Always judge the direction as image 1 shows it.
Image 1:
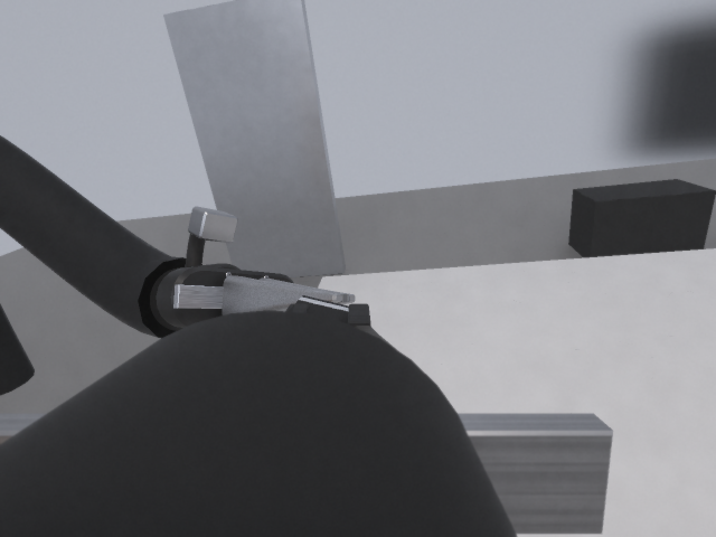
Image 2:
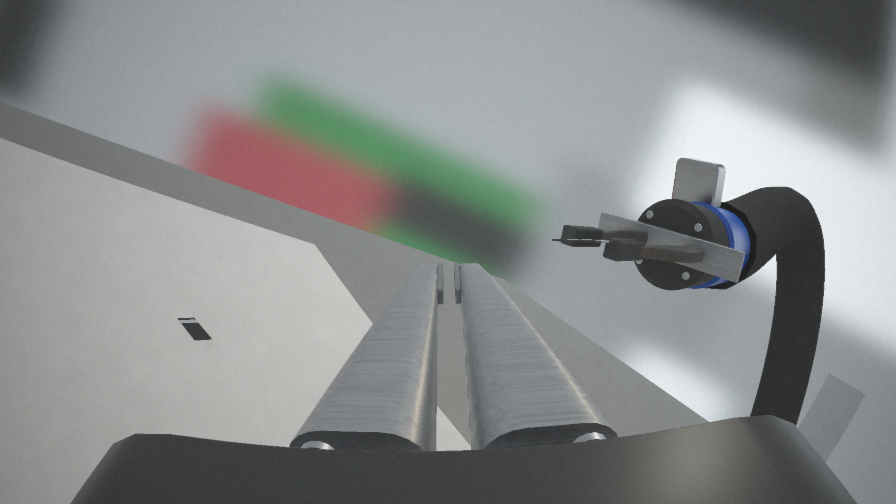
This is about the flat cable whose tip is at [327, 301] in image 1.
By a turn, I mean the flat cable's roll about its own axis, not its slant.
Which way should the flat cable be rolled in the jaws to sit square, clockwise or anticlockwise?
Anticlockwise
